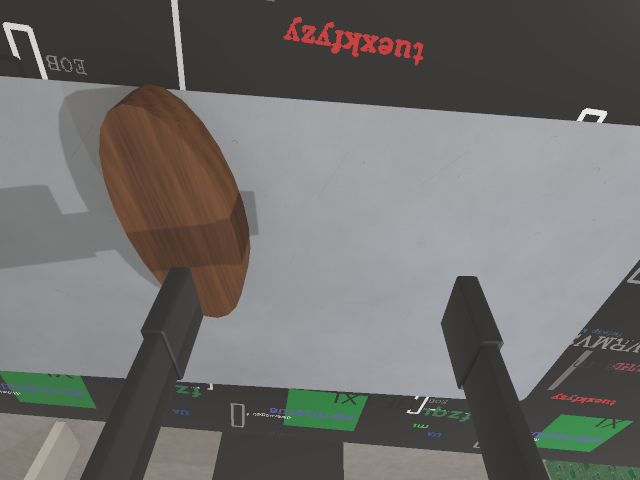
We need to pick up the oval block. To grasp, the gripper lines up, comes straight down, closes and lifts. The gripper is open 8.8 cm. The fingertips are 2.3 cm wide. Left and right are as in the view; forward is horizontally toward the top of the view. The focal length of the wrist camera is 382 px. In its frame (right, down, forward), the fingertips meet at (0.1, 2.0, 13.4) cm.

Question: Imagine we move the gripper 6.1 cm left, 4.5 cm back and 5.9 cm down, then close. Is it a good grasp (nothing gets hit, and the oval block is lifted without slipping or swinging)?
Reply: Yes.
